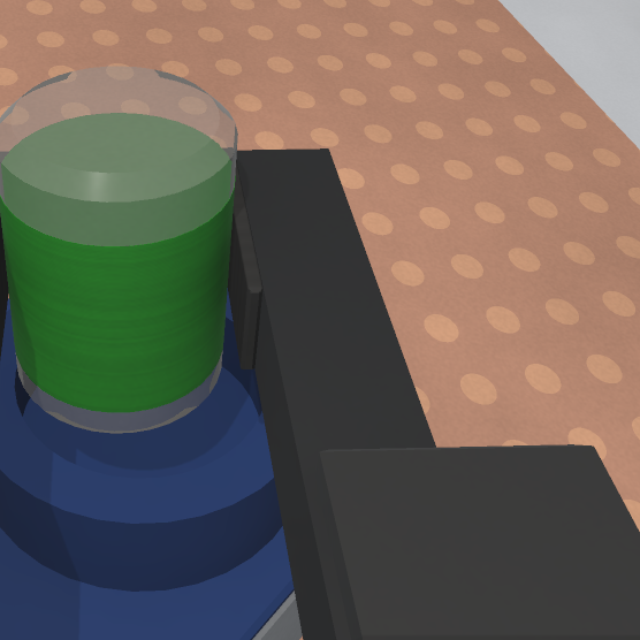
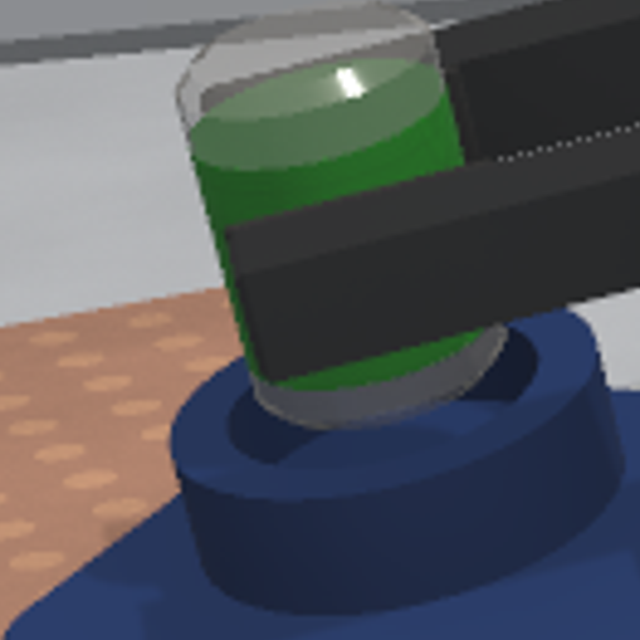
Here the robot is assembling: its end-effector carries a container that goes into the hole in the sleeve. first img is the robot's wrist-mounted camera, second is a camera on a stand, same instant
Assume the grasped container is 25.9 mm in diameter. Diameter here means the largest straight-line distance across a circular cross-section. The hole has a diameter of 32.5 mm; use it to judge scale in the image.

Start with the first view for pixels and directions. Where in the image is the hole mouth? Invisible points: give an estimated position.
[140, 375]
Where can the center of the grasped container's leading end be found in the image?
[119, 364]
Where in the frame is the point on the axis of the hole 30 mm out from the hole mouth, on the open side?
[140, 184]
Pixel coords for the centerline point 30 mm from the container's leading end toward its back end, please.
[116, 168]
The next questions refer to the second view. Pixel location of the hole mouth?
[382, 391]
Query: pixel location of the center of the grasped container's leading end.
[384, 378]
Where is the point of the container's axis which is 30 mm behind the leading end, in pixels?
[314, 107]
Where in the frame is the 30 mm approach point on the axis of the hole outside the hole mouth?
[313, 123]
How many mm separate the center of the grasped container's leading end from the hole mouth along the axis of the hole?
2.6 mm
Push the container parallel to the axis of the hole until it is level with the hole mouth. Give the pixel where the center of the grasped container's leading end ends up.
[390, 400]
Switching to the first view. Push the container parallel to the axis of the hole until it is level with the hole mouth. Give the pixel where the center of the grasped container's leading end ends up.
[119, 378]
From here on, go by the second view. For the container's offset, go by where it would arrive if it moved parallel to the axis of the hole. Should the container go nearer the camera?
No
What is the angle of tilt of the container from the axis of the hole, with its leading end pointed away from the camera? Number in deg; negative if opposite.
0
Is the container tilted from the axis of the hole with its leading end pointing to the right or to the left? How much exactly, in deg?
0°
